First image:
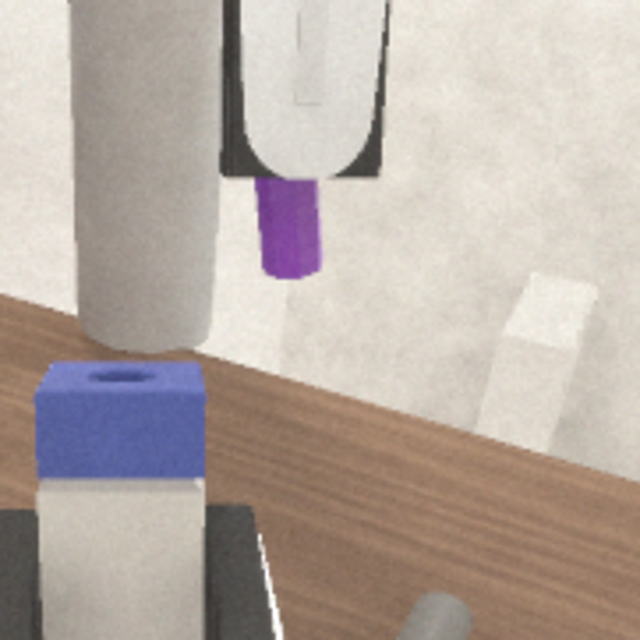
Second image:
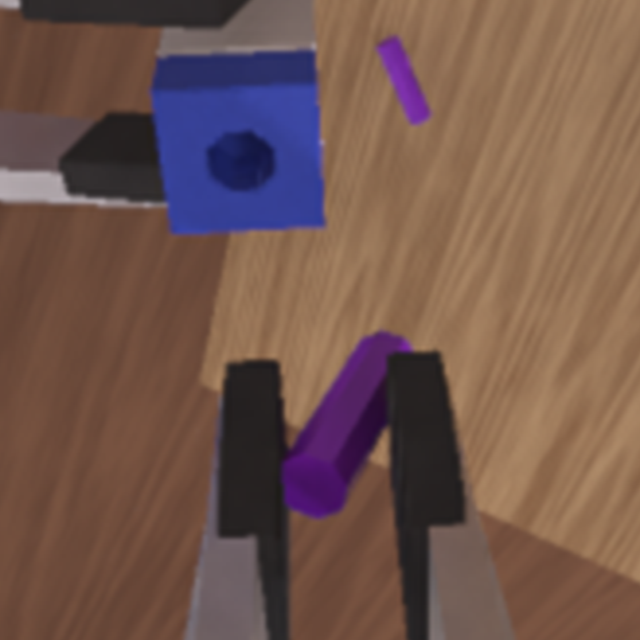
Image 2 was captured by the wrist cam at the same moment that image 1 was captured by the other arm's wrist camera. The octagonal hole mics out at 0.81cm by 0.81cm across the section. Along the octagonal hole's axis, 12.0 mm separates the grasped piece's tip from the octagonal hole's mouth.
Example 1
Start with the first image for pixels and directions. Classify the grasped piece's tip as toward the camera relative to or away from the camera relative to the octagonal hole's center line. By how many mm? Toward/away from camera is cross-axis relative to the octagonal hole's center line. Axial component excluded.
18 mm away

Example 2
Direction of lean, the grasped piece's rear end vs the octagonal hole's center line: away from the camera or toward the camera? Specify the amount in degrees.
20 degrees toward

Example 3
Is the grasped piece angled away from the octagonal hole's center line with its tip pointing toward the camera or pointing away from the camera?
away

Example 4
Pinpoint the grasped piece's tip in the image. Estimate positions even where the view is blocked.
[293, 266]

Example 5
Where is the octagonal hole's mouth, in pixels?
[123, 375]

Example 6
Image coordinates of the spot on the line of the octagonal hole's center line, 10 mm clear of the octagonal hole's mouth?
[122, 294]

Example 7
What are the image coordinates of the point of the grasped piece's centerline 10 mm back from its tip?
[287, 195]

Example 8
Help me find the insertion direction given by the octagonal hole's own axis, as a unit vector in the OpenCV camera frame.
[0.00, 0.96, 0.30]

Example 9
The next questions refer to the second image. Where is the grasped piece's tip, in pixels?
[386, 359]

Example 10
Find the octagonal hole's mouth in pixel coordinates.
[241, 163]

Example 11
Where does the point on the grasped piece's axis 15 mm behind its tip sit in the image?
[352, 417]

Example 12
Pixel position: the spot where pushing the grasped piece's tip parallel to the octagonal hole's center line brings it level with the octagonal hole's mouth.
[380, 306]

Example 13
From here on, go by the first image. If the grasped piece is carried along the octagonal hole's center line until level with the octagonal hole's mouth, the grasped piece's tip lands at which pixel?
[289, 353]

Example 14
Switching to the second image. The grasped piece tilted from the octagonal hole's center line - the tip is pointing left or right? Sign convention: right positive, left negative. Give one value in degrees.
20

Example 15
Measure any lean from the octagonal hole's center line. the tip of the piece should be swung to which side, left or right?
left
